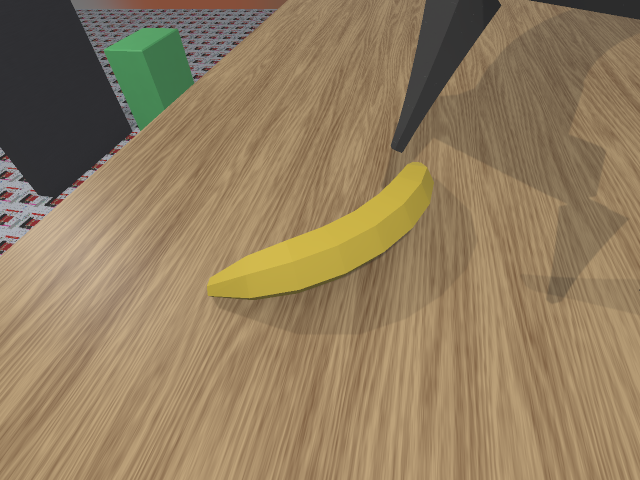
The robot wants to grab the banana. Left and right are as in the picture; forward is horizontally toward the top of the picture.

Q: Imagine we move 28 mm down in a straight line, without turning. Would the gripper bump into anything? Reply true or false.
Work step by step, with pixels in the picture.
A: Path of the gripper's tip: (492, 205) to (474, 252)
Height above the table: 48 mm to 20 mm
After 23 mm, a finger hits the banana at (396, 189).
Answer: true
